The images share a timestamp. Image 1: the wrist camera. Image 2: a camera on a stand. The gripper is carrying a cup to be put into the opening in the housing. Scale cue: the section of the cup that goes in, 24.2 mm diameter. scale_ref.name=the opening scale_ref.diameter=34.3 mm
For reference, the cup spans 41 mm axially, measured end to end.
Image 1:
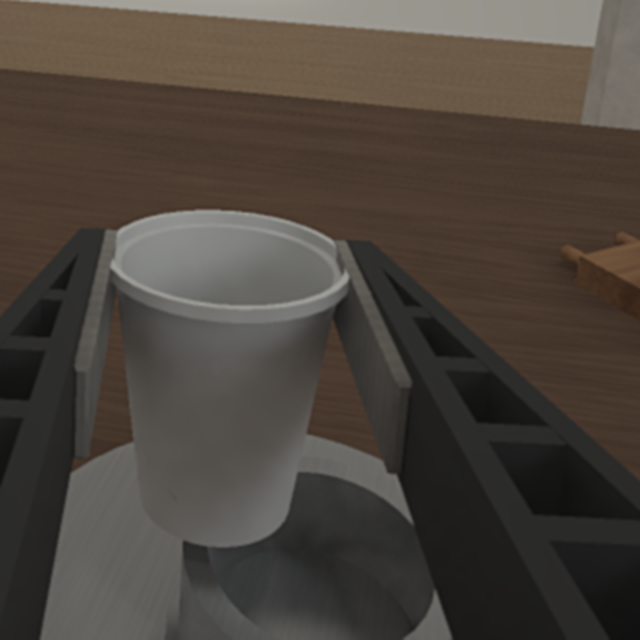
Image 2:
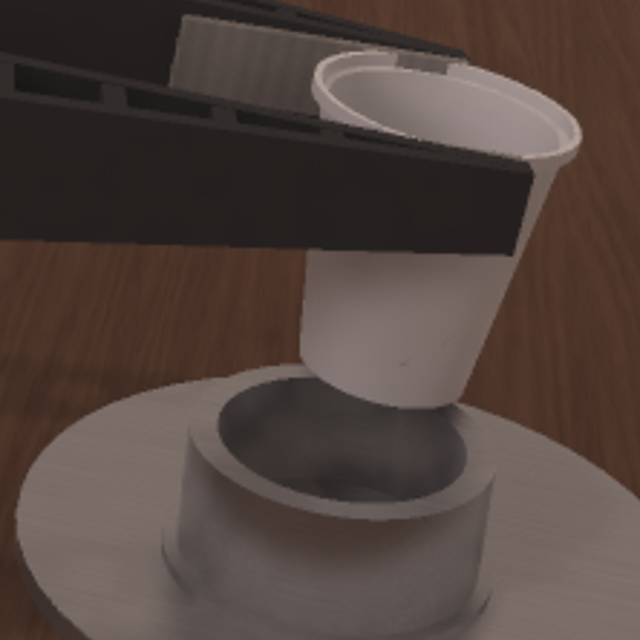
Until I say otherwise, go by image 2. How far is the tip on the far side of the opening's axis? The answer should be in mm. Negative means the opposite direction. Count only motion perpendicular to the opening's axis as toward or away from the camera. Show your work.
Image 2: tip at [381, 365], opening at [341, 437]
Image 1: tip at [214, 493], opening at [319, 552]
Let g be the gap along the axis, d the offset away from image 2's camera, and s the offset to the right in image 2
s ≈ 4.1 mm
In image 2 it looks 10.8 mm out along the axis: 0.88 g + 0.48 d = 10.8
In image 1 it looks -17.5 mm across the axis (right is positive): -1.0 d = -17.5
Solving: g = 2.7 mm, d = 17.5 mm
Final answer: 17.5
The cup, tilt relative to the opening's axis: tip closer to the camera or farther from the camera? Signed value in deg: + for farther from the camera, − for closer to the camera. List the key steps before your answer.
If it were straight, the cup would be seen about 63° from end-on
It's seen about 65° from end-on
Its tail end leans 65 - 63 = 2° farther from the camera, so its tip points closer to the camera
Final answer: -2
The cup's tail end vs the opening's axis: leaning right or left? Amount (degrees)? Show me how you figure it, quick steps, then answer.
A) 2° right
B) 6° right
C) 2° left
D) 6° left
Tip at [381, 365]
30 mm back along its center line: [429, 175]
If it were straight, that would be at [408, 173]
The difference has a component of 20.7 px right
At about 7.24 px/mm, that's 20.7 / 7.24 = 2.9 mm
Its tail end leans asin(2.9 / 30) = 6° that way, so its tip points left
Final answer: B
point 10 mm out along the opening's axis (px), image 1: [325, 498]
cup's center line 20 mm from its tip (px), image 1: [220, 379]
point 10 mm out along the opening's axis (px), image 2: [350, 371]
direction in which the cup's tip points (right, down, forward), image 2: [-0.18, 0.94, 0.30]
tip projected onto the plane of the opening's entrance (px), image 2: [379, 383]
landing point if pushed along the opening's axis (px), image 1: [213, 508]
